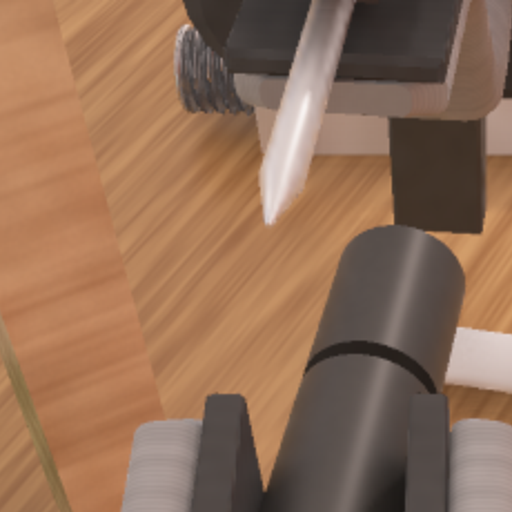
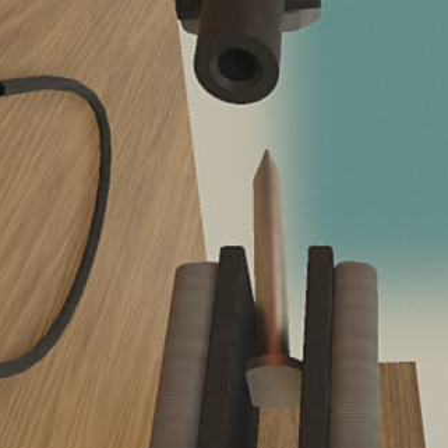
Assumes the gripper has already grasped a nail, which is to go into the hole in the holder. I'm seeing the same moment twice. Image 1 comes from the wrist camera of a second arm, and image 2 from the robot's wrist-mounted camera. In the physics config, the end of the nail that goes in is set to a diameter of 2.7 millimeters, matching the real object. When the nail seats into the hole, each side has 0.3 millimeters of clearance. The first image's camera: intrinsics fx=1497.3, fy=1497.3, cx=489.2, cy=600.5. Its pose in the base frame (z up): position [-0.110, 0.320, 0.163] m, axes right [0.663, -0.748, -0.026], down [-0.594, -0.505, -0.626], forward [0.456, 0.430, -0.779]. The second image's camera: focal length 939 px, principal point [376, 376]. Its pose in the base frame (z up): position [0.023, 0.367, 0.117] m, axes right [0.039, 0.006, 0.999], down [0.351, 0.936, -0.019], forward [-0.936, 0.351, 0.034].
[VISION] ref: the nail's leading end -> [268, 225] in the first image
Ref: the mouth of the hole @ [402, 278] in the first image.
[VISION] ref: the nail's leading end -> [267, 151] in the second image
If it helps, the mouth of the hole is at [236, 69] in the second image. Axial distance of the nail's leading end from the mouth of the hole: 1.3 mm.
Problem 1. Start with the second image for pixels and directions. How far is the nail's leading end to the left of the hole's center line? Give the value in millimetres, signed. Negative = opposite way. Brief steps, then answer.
Tip at [267, 151], hole at [236, 69]
Gap along the axis ≈ 1.3 mm
Pushed straight in, it lands at [267, 141]
Its miss has a component of 37.9 px right
Scale that way ≈ 11.24 px/mm
Offset = 37.9 / 11.24 = 3.4 mm
Final answer: -3.4
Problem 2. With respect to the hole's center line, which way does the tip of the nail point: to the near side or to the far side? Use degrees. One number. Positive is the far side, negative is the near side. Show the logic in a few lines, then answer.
Tip at [267, 151]
20 mm back along its center line: [271, 321]
If it were straight, that would be at [254, 318]
The difference has a component of 2.2 px to the far side
At about 7.8 px/mm, that's 2.2 / 7.8 = 0.3 mm
Its back end leans asin(0.3 / 20) = 1° that way, so its tip points to the near side
Final answer: -1
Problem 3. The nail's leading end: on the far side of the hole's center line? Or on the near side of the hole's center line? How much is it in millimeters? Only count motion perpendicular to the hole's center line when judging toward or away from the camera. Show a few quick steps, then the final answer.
The second image: tip at [267, 151], hole at [236, 69]
The first image: tip at [268, 225], hole at [402, 278]
Let g be the gap along the axis, d the offset away from the second image's camera, and s the offset to the right in the second image
s ≈ 3.4 mm
In the second image it looks 6.7 mm out along the axis: 0.6 g + 0.8 d - 0.03 s = 6.7
In the first image it looks 0.7 mm out along the axis: 0.64 g - 0.33 d + 0.69 s = 0.7
Solving: g = 1.3 mm, d = 7.5 mm
Final answer: 7.5 mm to the far side
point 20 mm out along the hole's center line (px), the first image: [454, 89]
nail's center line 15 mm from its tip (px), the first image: [313, 69]
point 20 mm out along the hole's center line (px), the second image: [217, 237]
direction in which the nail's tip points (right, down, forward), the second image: [-0.09, -0.83, 0.56]
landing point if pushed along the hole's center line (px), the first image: [262, 240]
